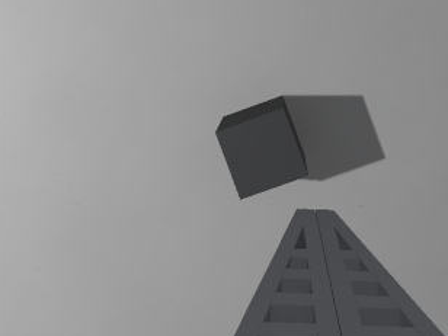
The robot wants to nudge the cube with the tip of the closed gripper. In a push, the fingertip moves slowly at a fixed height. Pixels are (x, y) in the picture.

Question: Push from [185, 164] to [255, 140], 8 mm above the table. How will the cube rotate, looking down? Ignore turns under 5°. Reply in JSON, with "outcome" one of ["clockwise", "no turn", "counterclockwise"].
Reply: {"outcome": "no turn"}
